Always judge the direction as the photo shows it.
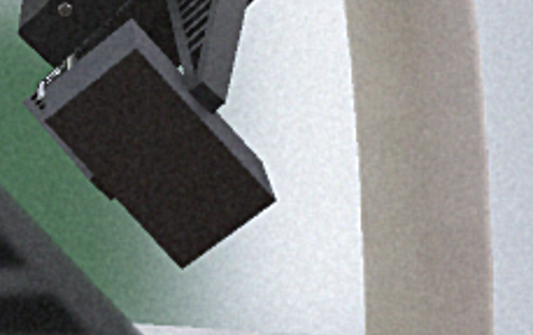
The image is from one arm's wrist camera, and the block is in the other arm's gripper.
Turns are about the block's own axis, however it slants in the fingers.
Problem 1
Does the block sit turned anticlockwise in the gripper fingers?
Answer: no
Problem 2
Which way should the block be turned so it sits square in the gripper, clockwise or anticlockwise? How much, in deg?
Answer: anticlockwise, 4°
